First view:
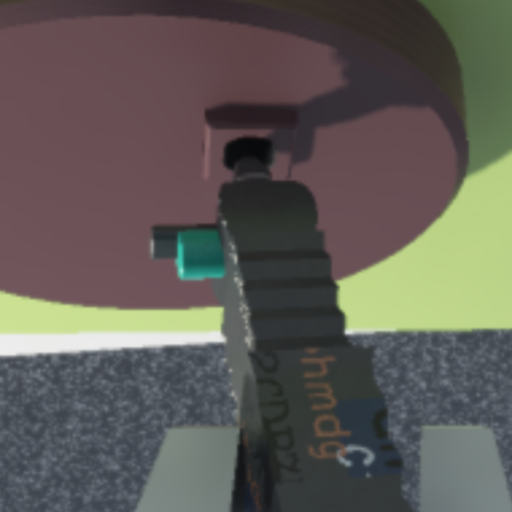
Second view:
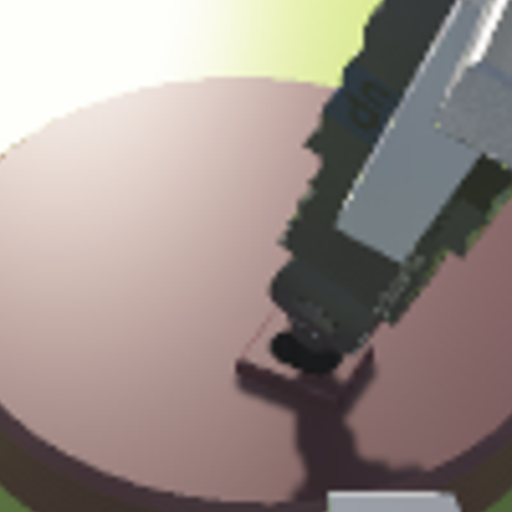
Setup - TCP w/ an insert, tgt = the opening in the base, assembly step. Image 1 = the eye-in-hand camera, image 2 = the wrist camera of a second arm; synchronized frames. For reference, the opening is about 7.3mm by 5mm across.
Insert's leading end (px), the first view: (247, 173)
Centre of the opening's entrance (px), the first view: (249, 155)
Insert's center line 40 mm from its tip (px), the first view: (315, 493)
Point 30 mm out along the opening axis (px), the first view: (259, 433)
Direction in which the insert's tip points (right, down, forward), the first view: [-0.23, -0.75, 0.62]
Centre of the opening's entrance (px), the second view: (305, 351)
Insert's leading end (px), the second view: (310, 335)
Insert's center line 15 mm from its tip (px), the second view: (355, 259)
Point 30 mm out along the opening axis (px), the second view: (325, 128)
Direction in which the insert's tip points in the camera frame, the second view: [-0.22, 0.49, 0.84]
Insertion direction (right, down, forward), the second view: [0.00, 0.70, 0.71]
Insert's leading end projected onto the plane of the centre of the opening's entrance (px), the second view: (308, 350)
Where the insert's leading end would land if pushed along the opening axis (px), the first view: (246, 154)
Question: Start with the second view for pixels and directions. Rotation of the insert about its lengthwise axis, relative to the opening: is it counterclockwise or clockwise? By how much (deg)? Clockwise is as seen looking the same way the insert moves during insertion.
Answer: Clockwise, 4°
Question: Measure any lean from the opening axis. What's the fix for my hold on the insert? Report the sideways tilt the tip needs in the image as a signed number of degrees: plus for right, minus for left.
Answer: 14°
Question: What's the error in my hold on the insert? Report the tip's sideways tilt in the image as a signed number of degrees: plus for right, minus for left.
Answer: -14°
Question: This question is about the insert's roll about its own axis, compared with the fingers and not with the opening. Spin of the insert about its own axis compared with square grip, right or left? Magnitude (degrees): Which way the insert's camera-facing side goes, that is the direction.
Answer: Left, 11°
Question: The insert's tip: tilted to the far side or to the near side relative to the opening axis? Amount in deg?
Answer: Far side, 13°
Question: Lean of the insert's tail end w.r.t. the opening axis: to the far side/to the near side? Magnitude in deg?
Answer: Near side, 13°
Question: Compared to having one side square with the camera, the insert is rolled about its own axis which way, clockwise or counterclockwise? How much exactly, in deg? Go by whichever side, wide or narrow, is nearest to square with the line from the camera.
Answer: Clockwise, 7°
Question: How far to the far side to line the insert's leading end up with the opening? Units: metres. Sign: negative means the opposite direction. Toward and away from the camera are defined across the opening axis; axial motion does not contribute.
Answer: -0.0002
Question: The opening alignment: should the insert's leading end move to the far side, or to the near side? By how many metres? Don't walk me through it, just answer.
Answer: Near side, 0.0002 m
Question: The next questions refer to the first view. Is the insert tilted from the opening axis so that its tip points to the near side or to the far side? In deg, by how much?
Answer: Far side, 18°
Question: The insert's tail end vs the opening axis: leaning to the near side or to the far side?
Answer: Near side
